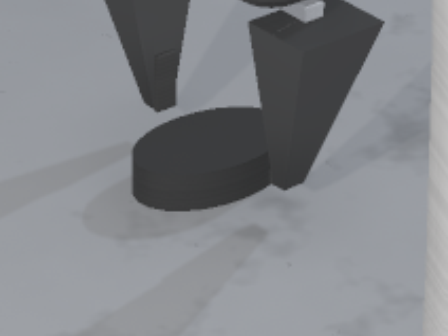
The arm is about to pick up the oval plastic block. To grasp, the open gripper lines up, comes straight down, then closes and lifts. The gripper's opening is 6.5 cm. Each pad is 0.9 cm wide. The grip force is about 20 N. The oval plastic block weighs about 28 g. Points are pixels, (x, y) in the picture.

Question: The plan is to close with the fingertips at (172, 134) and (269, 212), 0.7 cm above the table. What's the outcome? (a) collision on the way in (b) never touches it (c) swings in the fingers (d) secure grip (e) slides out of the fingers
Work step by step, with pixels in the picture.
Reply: Way in: clear.
The fingers overlap it by 0.8 cm from their tips.
Width at the pads: 4.0 cm
Once gripped, the pads press on it head-on.
Weight: about 28 g
Center of mass: (209, 157), 0.2 cm horizontally from the middle of where it's gripped
The pads can hold that.
Answer: d
